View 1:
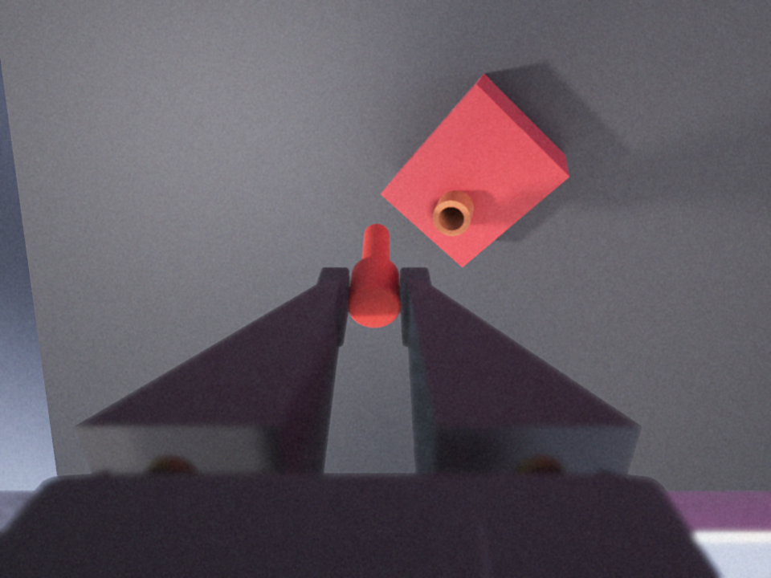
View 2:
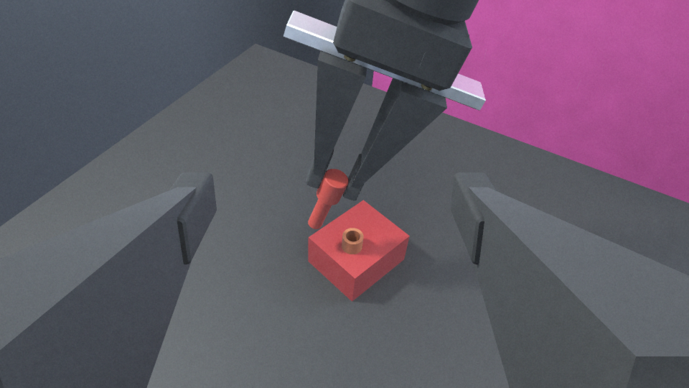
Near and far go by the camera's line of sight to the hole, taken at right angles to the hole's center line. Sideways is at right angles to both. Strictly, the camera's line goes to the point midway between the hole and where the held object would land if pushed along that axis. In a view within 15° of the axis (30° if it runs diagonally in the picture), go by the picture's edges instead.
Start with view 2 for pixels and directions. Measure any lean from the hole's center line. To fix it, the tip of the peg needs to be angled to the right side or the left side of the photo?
It needs to be angled to the right side.
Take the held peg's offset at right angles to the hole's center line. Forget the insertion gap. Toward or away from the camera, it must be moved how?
Away from the camera
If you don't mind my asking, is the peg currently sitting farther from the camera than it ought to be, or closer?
closer
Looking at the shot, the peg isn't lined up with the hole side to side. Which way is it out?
Left
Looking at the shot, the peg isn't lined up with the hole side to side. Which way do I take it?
Right
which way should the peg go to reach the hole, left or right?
right
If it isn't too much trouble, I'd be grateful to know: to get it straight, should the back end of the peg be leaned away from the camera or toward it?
Away
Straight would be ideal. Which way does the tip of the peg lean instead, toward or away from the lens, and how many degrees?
Away from the lens, 2°
